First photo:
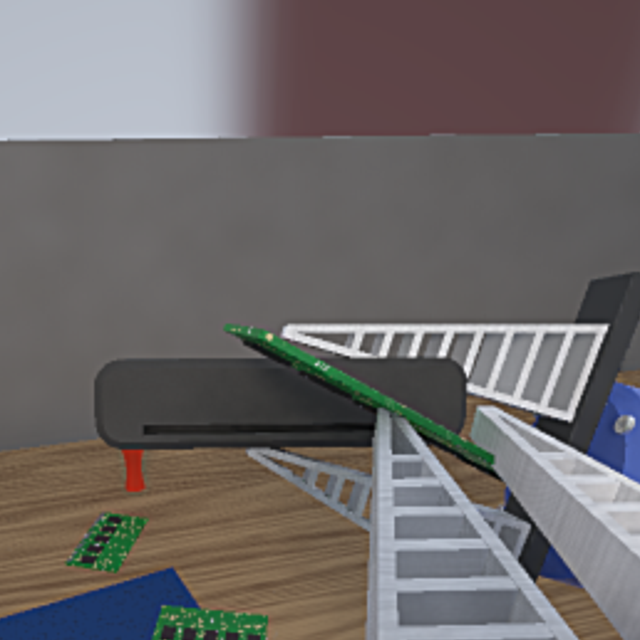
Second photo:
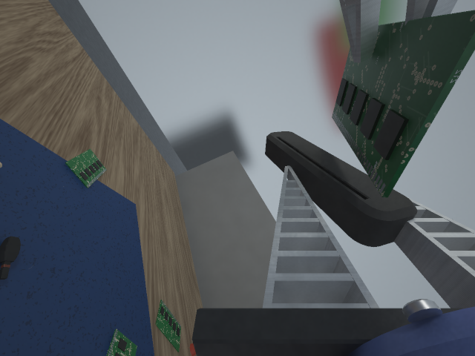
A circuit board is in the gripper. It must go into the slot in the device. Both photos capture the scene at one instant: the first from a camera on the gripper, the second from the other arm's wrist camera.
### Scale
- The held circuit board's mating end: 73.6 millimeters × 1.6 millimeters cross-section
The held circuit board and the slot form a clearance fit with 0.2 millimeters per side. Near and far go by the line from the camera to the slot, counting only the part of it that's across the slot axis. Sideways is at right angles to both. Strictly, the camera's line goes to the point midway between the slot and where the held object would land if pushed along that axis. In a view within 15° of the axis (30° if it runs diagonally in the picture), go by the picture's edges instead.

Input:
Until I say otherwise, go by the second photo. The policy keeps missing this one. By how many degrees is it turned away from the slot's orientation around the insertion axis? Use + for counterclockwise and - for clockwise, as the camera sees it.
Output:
-28°

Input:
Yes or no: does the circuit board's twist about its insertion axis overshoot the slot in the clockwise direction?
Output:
Yes

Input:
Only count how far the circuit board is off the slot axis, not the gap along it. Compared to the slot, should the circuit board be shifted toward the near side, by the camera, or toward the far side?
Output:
Toward the far side, 4.7 mm.

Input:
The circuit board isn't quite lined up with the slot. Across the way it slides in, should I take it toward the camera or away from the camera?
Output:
away

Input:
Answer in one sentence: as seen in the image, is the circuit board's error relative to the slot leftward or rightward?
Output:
Its error is rightward.

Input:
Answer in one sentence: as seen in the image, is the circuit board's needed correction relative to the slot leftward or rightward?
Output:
Its needed correction is leftward.

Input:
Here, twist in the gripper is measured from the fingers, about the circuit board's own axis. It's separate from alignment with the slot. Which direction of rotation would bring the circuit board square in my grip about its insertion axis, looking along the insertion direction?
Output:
Counterclockwise

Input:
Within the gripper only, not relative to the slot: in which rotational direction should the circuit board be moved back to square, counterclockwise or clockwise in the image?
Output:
Counterclockwise

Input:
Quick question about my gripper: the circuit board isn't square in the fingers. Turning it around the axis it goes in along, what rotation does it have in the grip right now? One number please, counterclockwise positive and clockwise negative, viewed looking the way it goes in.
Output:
-28°

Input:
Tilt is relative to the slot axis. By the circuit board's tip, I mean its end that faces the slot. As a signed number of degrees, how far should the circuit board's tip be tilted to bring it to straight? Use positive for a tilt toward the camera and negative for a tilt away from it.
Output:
+5°

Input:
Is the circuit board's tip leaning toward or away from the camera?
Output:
It's leaning away from the camera.

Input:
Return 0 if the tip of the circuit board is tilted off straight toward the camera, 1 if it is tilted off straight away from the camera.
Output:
1
